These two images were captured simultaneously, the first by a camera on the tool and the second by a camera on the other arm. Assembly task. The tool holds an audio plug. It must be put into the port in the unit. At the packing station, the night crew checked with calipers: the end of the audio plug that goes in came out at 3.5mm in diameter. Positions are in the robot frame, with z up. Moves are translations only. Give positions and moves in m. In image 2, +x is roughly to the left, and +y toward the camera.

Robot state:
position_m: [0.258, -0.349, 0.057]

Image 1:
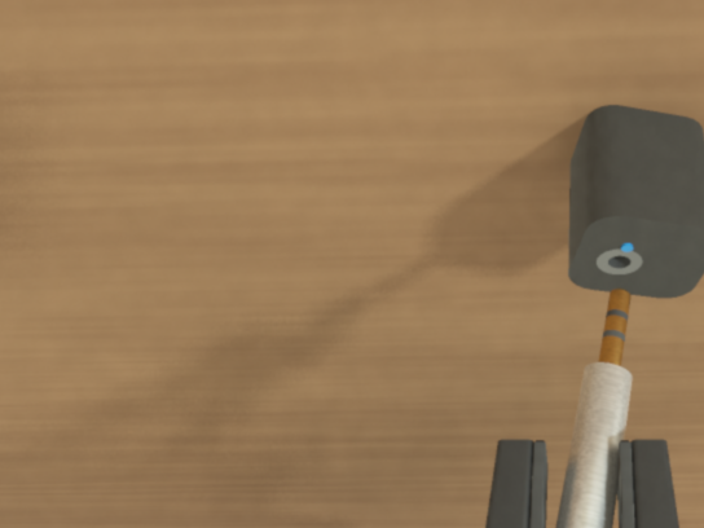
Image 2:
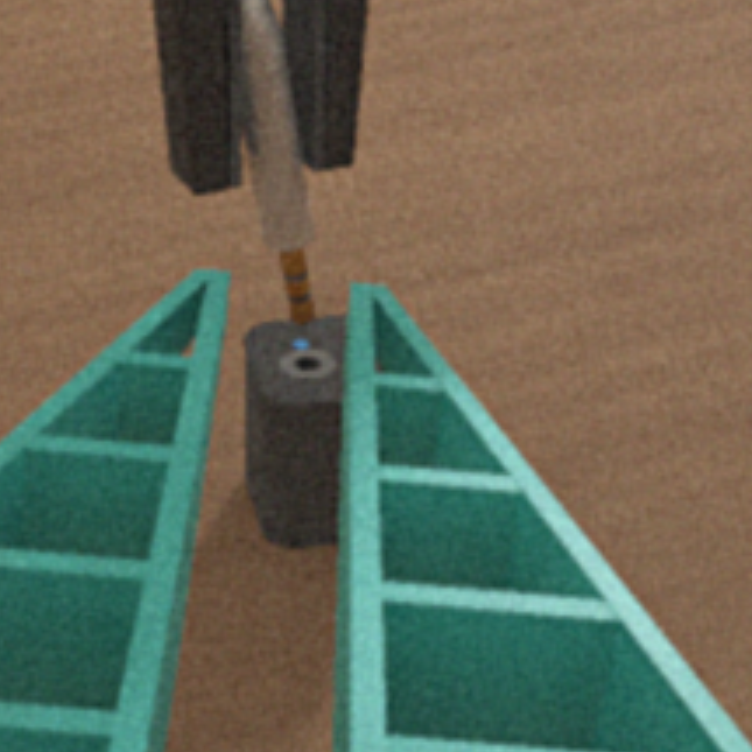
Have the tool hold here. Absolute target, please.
[0.258, -0.349, 0.057]
